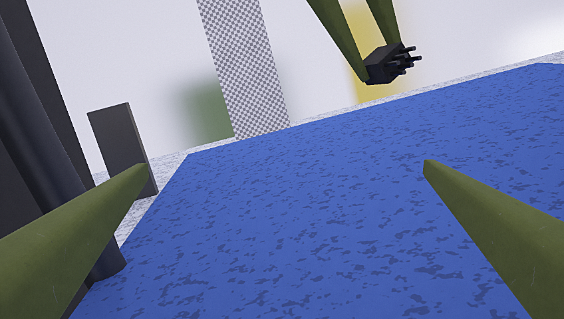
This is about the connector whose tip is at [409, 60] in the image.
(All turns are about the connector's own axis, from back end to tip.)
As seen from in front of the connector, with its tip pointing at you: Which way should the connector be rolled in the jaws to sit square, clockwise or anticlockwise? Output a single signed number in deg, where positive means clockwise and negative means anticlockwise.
19

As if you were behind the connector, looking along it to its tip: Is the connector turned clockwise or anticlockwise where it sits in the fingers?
clockwise

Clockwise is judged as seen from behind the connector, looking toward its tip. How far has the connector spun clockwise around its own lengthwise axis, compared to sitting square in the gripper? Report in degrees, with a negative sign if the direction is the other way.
19

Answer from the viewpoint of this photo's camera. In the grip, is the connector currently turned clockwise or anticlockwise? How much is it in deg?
anticlockwise, 19°
